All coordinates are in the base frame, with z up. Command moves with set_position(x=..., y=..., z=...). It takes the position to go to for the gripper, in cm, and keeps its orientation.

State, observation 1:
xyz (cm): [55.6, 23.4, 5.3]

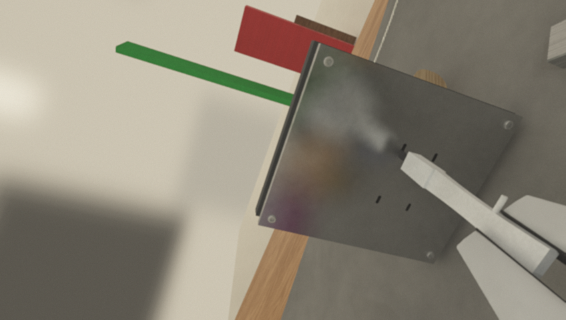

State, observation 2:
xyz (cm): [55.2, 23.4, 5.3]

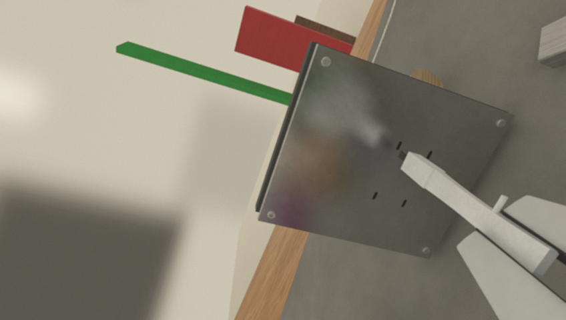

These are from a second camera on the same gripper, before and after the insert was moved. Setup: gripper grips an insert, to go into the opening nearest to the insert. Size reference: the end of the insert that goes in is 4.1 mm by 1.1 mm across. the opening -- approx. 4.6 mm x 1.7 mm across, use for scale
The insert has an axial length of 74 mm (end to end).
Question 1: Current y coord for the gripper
23.4 cm
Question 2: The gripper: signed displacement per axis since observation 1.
[-0.4, 0.0, 0.0]
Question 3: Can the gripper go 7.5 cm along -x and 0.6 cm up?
set_position(x=47.7, y=23.4, z=5.9)
